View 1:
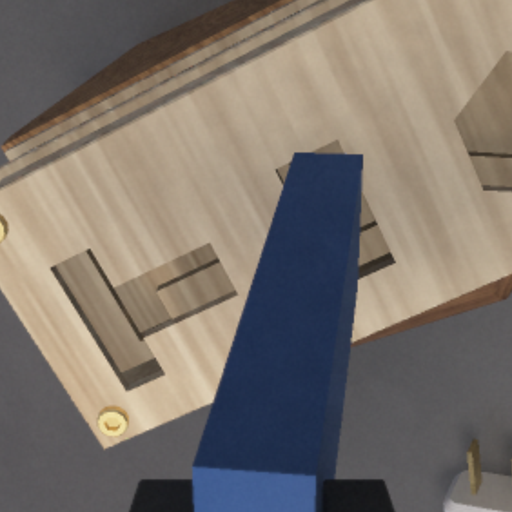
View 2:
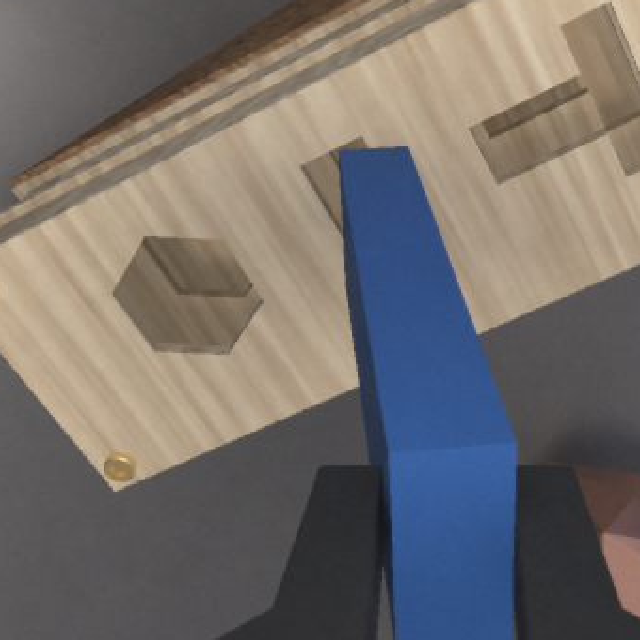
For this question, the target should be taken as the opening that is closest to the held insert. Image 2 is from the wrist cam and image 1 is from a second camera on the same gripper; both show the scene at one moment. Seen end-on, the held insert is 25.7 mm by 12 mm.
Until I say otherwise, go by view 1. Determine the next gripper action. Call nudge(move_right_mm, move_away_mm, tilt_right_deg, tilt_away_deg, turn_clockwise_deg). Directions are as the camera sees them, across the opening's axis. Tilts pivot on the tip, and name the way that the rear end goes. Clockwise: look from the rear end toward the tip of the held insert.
nudge(1.8, 0.3, 7, -2, -26)
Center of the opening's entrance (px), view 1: (336, 217)
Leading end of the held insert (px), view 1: (326, 222)
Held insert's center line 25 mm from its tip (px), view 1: (314, 281)
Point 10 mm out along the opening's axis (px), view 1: (339, 235)
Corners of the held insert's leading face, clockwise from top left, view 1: (294, 152), (363, 154), (357, 287), (293, 284)
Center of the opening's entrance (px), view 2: (366, 212)
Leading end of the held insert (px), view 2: (376, 218)
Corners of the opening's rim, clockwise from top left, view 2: (299, 166), (361, 135), (429, 256), (370, 283)
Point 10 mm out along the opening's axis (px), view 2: (363, 236)
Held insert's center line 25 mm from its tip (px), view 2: (389, 274)
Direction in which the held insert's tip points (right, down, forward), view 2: [-0.11, -0.45, 0.89]
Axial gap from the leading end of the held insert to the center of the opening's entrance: 2.7 mm
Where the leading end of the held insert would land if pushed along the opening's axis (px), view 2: (376, 212)
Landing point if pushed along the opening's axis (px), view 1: (326, 217)
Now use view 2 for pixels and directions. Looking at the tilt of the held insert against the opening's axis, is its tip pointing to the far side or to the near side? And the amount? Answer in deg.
4.1 degrees to the far side
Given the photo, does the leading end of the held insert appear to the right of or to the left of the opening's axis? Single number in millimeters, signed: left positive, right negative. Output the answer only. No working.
-1.8
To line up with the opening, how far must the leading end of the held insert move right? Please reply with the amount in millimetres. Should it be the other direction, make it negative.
-1.8
